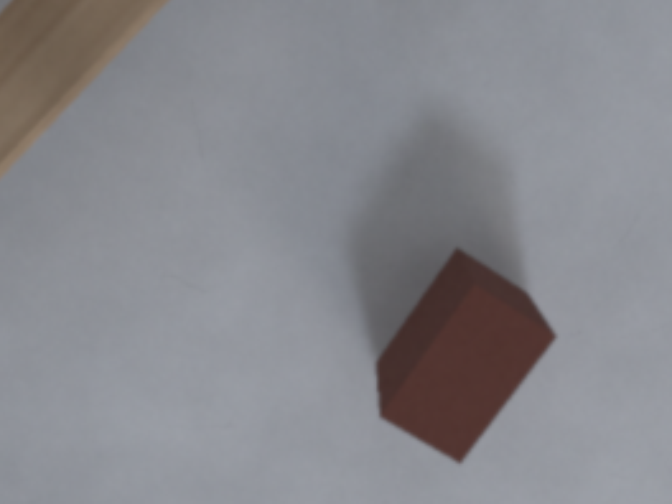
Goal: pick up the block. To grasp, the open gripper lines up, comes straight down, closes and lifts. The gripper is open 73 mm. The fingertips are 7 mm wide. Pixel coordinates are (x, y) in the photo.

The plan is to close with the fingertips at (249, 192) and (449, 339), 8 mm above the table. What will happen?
A finger hits the block on the way in.
